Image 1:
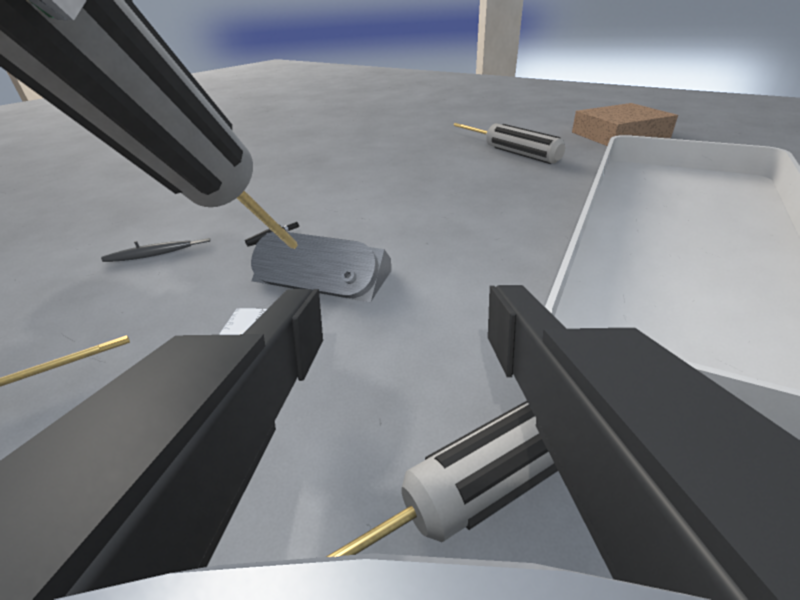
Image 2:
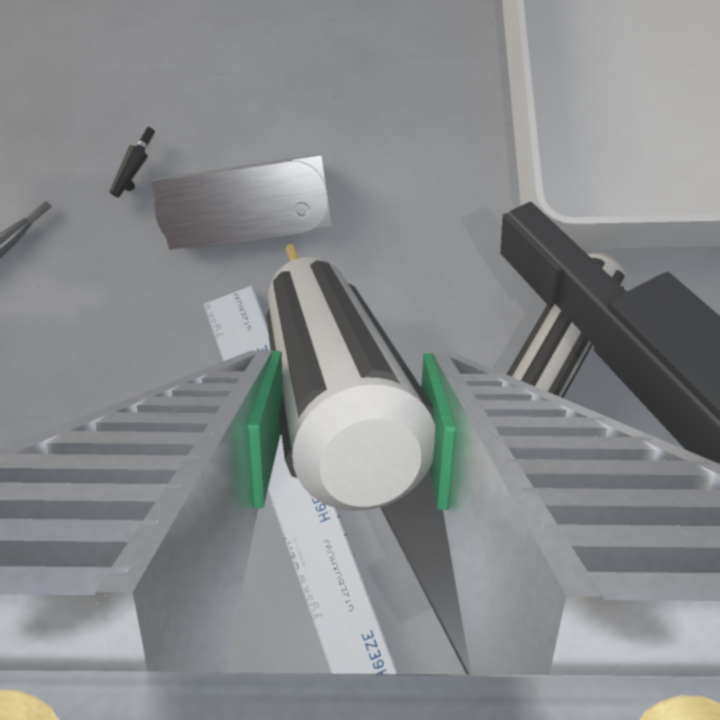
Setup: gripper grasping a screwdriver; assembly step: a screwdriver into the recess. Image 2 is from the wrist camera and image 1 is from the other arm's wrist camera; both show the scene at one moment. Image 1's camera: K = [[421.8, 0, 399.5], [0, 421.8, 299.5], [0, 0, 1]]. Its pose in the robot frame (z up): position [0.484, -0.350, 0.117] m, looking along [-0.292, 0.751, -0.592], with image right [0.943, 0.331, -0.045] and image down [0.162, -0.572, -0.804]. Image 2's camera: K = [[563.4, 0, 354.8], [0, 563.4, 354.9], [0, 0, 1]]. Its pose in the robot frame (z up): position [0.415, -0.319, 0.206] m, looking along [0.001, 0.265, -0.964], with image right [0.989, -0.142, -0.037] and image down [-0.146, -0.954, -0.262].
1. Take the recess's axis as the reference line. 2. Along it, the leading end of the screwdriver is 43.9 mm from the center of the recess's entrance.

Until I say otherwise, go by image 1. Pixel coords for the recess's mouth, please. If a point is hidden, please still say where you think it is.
(347, 274)

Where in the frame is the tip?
(293, 245)

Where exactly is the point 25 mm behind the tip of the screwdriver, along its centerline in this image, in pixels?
(263, 216)

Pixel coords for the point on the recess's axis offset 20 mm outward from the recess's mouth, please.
(330, 259)

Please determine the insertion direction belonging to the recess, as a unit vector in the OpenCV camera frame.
[0.24, 0.27, 0.93]

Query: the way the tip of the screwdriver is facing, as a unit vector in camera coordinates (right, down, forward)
[0.13, 0.23, 0.97]

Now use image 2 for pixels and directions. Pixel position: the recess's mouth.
(301, 211)

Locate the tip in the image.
(290, 248)

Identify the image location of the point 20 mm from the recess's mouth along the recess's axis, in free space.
(299, 220)

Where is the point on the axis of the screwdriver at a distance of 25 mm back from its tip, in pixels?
(298, 268)

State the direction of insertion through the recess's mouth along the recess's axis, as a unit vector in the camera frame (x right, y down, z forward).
[-0.06, -0.39, 0.92]

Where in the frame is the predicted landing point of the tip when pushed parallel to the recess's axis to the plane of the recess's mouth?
(295, 223)

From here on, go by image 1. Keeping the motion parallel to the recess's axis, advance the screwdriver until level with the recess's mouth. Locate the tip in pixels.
(339, 282)

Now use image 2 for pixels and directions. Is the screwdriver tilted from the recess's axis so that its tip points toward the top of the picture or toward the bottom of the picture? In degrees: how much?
0°

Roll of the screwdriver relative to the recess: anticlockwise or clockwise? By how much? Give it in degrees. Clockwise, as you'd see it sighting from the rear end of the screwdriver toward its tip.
Can't tell exactly from this view: probably between 23° clockwise and 7° anticlockwise. I'd look again from closer, or from another side.

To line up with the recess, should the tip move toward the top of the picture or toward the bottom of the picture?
Up

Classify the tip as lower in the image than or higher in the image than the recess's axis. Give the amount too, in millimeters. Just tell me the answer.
4.5 mm lower

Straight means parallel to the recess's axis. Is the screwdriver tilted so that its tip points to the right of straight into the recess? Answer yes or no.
no

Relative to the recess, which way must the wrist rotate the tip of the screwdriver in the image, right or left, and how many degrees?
Right, 7 degrees

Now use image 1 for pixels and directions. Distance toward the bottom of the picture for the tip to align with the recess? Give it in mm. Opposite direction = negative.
-3.4

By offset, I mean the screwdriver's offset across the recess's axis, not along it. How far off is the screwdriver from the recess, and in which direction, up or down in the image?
3.4 mm down
